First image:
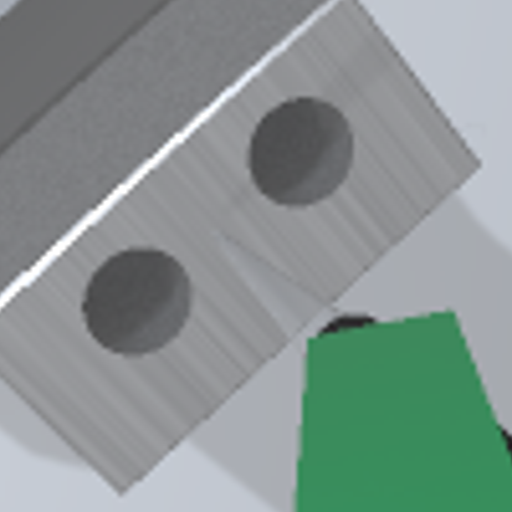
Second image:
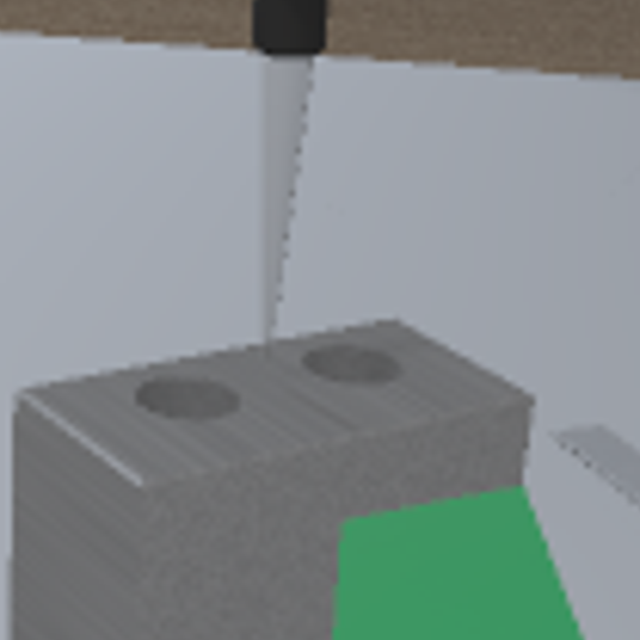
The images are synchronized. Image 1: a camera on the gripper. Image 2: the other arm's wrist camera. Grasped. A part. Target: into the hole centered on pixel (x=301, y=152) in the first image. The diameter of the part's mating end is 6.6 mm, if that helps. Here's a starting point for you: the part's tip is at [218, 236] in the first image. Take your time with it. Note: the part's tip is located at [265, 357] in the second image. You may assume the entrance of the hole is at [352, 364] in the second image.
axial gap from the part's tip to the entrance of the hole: 3.2 mm
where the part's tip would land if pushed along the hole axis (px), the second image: [263, 380]
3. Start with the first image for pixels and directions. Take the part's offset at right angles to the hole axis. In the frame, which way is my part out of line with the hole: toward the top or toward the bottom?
bottom
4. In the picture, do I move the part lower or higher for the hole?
Move it higher in the picture.
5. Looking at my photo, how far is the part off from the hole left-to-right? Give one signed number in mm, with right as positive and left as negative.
-11.7 mm
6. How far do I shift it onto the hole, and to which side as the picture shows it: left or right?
11.7 mm to the right
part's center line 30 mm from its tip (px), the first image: [308, 321]
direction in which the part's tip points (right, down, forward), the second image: [-0.09, 0.89, 0.45]
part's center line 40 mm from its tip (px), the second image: [287, 51]
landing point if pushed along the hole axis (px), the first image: [210, 228]
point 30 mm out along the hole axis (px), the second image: [375, 148]
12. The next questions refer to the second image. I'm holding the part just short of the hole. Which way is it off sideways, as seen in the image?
Left.
